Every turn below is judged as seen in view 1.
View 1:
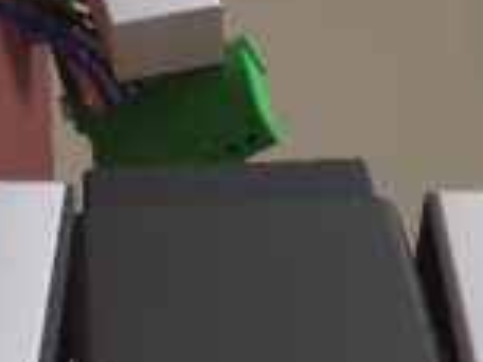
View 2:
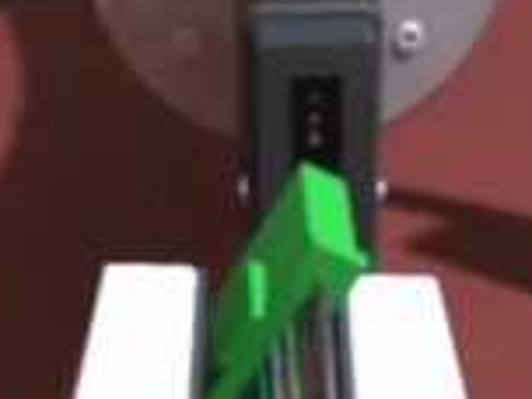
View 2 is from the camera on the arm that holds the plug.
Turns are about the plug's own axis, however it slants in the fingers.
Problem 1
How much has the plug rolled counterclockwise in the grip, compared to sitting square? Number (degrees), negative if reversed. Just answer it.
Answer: 26
